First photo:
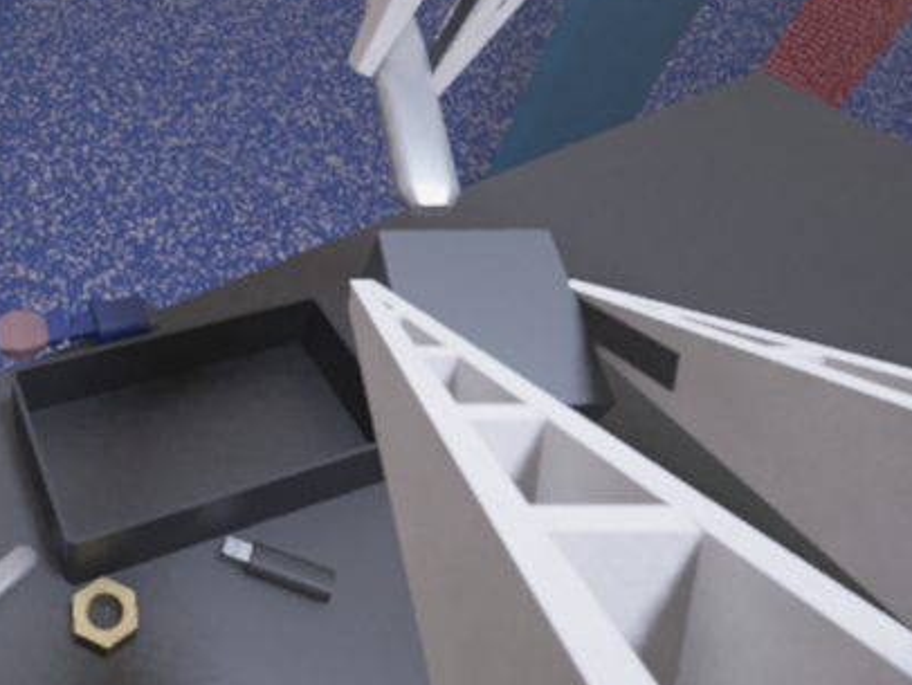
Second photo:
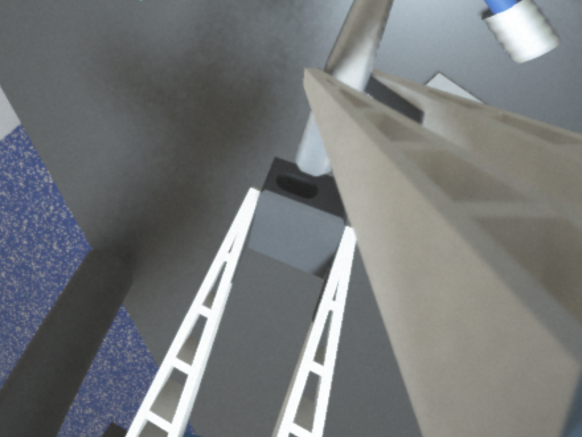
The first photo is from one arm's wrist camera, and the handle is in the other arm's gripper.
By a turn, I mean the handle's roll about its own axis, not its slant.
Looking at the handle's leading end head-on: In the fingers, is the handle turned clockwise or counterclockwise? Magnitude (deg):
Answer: Counterclockwise, 25°
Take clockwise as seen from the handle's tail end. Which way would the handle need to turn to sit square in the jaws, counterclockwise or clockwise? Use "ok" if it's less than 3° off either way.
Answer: Counterclockwise
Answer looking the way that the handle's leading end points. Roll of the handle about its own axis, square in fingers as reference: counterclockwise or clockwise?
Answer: Clockwise
